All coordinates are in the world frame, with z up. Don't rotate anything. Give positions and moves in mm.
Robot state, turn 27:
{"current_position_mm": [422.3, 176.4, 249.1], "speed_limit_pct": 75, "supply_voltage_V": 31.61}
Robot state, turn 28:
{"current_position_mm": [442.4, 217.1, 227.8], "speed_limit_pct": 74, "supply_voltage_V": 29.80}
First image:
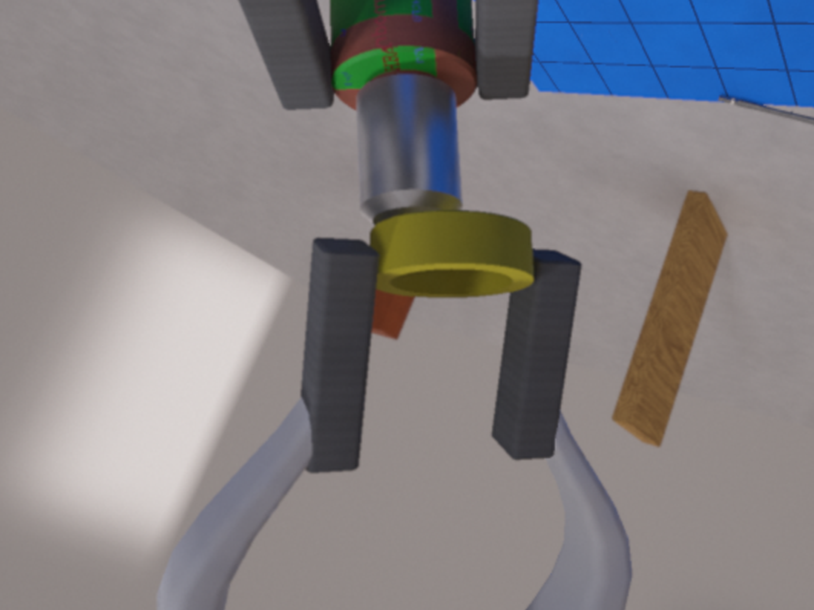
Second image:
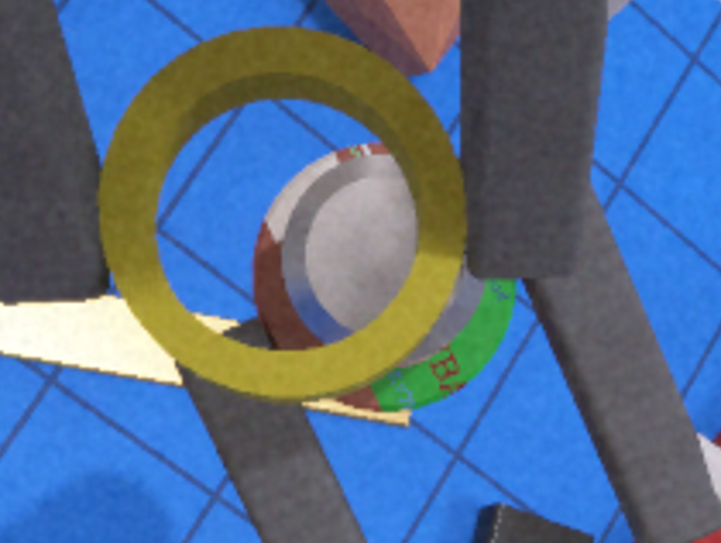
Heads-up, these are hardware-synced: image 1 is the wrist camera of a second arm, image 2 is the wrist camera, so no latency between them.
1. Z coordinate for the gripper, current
227.8

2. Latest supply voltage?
29.80 V
